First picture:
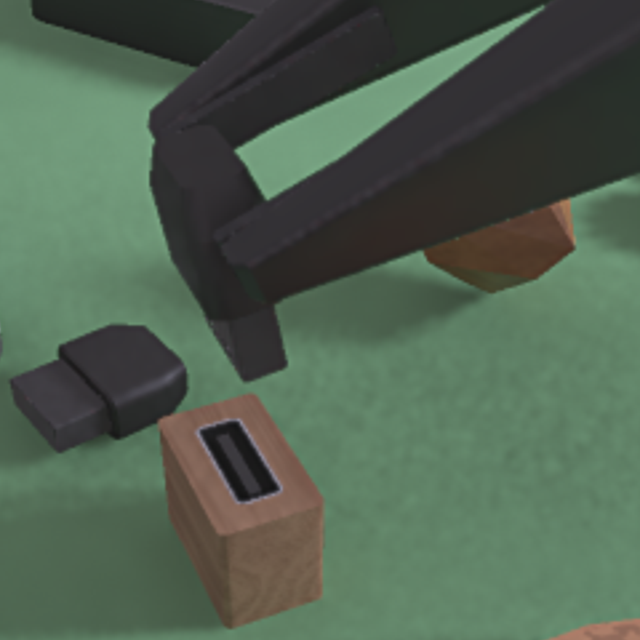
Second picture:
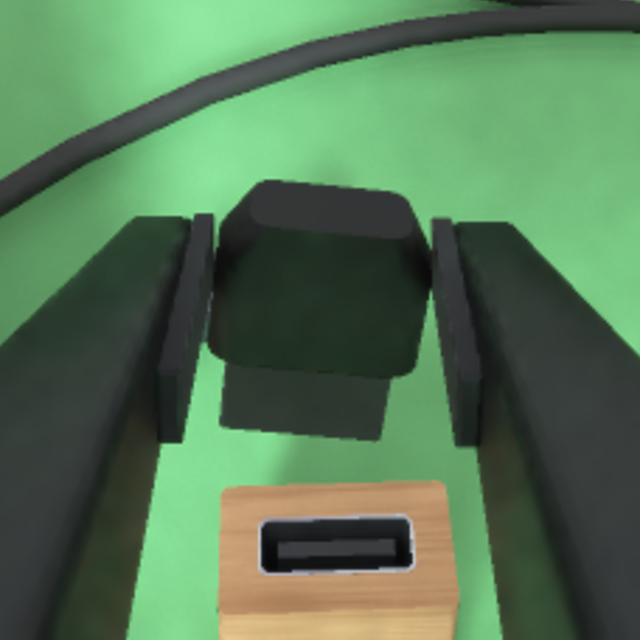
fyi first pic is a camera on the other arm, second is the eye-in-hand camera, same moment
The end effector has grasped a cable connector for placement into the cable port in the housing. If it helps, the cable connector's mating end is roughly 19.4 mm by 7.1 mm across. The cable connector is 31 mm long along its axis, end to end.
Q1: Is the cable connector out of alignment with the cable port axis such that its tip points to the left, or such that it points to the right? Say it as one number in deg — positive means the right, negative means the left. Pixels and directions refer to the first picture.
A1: 10.1
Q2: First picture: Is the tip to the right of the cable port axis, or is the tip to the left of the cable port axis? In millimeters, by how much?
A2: right, 2 mm
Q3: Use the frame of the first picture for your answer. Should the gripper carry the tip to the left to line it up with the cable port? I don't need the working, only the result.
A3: yes
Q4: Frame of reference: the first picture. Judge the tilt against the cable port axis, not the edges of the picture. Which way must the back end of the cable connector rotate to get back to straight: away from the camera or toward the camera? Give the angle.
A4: Toward the camera, 3.2°
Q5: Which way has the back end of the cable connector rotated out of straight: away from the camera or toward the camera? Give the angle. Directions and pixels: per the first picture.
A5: Away from the camera, 3.2°
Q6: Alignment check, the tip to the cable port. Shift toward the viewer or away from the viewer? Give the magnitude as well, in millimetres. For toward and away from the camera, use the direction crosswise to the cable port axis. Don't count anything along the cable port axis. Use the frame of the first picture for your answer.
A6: away, 4 mm
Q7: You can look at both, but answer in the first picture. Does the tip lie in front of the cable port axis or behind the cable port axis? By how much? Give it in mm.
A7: in front, 4 mm
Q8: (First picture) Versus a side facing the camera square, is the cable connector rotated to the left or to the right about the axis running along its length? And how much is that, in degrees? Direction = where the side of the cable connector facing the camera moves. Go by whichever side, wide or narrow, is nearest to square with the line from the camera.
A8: right, 10.6°
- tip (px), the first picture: [246, 344]
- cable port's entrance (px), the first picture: [238, 459]
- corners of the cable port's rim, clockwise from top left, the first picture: [197, 430], [237, 418], [281, 491], [239, 504]
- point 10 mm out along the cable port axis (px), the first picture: [236, 414]
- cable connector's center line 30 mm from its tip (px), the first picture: [198, 159]
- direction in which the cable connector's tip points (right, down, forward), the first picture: [0.18, 0.74, 0.65]
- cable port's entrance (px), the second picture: [336, 544]
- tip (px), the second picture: [300, 414]
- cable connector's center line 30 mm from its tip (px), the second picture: [330, 212]
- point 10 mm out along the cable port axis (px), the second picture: [337, 498]
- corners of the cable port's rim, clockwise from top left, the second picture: [261, 521], [408, 517], [413, 568], [261, 573]
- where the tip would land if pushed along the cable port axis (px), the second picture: [299, 548]
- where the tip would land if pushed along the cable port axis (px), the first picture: [251, 477]
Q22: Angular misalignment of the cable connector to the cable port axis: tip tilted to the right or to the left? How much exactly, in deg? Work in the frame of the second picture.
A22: left, 6.0°
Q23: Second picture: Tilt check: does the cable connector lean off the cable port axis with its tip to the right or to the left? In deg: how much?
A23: left, 6.0°
